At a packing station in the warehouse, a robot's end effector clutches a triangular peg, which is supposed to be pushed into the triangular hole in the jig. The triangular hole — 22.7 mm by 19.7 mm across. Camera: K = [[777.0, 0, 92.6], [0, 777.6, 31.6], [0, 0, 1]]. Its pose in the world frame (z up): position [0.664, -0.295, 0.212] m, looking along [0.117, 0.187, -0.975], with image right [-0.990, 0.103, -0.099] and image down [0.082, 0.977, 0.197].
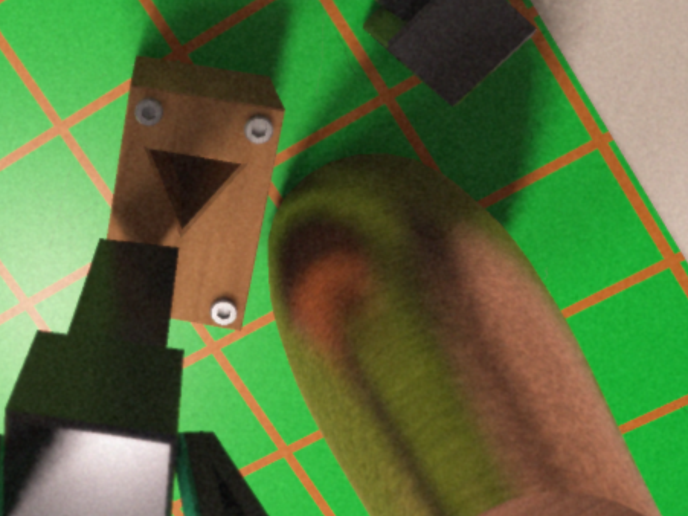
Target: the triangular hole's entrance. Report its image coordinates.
[190, 182]
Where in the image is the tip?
[138, 261]
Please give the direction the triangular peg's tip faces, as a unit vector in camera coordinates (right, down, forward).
[0.16, -0.20, 0.97]
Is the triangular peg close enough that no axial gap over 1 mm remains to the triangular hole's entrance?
No
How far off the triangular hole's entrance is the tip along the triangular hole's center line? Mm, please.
6.9 mm
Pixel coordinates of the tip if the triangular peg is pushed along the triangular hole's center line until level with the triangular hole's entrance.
[139, 248]
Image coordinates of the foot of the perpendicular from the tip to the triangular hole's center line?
[191, 193]
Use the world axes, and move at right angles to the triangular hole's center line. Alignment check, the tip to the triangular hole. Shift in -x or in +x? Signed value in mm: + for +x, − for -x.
-14.1
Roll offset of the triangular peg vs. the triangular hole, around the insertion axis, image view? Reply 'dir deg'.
ccw 6
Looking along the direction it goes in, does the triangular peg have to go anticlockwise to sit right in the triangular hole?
No
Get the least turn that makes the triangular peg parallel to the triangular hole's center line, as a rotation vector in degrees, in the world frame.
[0, -4, 0]
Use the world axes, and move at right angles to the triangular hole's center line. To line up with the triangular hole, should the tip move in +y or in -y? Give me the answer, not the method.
-y
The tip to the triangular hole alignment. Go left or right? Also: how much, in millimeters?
12.2 mm right
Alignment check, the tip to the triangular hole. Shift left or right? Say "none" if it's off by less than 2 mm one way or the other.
Right
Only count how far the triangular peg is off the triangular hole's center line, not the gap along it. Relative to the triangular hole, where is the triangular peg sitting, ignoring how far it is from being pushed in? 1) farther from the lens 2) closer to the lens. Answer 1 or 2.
1
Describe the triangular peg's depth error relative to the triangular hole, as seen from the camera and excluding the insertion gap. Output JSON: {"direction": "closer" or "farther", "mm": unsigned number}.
{"direction": "farther", "mm": 18.0}
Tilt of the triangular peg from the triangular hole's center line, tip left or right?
Right
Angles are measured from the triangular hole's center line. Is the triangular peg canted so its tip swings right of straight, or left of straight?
Right
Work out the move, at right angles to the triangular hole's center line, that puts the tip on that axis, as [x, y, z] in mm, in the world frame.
[-14.1, -16.6, 0.0]
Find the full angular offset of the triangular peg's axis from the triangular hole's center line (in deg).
4
